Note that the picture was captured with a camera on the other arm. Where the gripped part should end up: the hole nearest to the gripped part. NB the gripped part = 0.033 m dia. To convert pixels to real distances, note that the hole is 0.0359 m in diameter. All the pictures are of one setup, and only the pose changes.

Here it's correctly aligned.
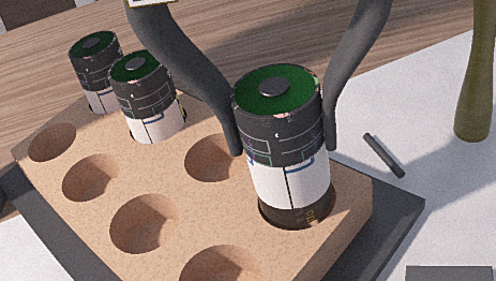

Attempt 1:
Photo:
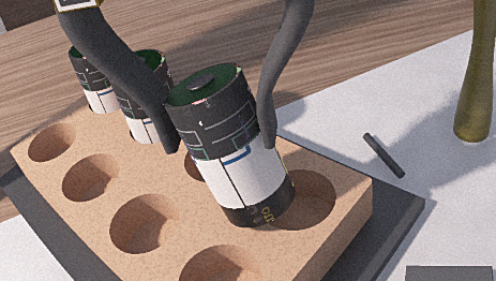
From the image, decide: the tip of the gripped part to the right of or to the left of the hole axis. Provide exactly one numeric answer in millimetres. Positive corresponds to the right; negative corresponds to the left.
-16
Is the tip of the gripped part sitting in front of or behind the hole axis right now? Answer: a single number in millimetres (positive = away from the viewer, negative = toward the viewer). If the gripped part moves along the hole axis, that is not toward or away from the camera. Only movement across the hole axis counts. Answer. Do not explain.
-1
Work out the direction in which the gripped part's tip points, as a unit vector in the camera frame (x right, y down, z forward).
[0.31, 0.84, 0.46]

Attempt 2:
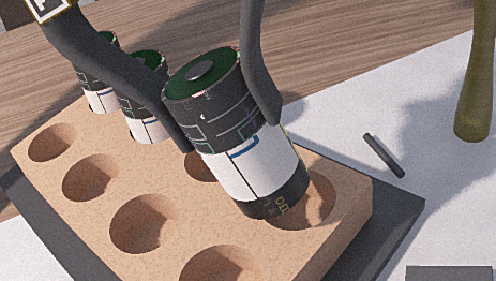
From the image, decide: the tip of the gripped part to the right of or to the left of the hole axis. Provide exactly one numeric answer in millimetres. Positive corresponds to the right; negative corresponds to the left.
-9
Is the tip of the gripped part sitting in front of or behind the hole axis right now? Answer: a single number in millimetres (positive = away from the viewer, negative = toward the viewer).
-6
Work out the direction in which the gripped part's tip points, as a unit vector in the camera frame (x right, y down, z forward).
[0.37, 0.77, 0.52]

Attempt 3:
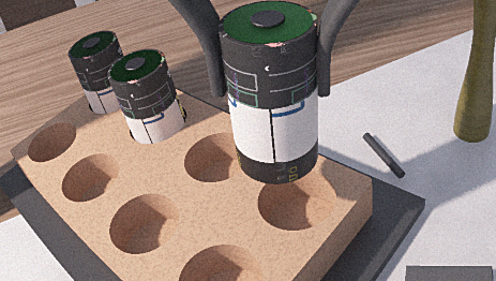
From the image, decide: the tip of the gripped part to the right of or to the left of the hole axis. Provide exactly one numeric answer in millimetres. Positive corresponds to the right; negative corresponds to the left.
-4
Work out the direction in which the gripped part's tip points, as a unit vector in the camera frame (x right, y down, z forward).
[-0.01, 0.80, 0.60]

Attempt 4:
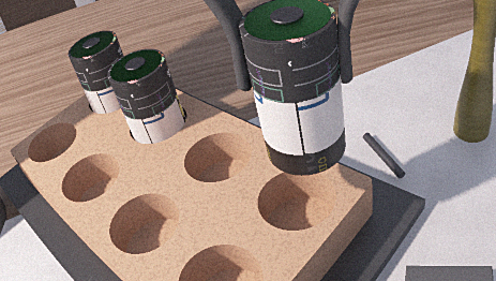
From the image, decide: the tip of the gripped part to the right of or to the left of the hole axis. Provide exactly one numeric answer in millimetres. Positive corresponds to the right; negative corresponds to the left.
+8
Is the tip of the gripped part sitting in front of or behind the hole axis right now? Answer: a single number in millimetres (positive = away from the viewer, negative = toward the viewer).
+4
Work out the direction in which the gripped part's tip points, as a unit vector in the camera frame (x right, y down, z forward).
[0.08, 0.78, 0.62]

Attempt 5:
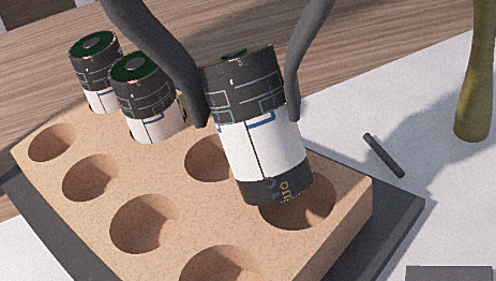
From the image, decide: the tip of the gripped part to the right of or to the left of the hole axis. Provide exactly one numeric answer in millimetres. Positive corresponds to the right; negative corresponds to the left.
-7
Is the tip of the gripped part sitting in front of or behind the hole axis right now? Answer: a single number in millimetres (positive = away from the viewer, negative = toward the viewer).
+2
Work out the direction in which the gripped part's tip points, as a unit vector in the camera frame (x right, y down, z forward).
[0.28, 0.93, 0.22]

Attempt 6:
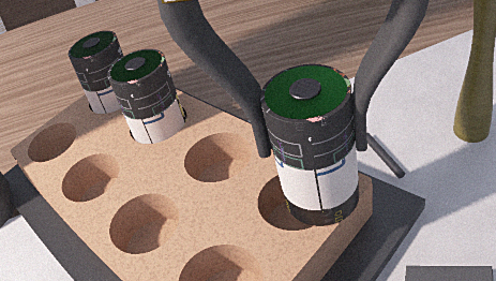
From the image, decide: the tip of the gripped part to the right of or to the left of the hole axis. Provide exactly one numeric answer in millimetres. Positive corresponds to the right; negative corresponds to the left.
+12
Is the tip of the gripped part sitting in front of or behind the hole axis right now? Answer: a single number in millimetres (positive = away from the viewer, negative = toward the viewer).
-2
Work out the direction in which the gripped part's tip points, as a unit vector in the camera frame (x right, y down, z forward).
[0.10, 0.76, 0.64]

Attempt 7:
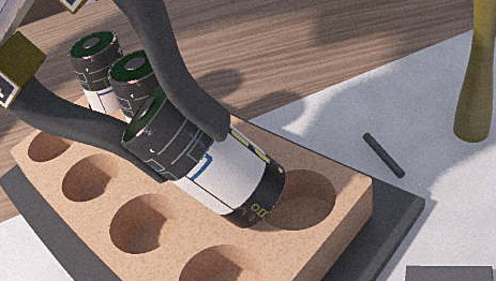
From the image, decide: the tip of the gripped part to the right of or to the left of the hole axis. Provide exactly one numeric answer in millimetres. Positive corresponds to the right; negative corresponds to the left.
-16
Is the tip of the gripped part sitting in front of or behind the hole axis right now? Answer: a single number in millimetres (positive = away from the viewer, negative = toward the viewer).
-1
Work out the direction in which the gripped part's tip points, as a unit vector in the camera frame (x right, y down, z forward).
[0.64, 0.61, 0.46]
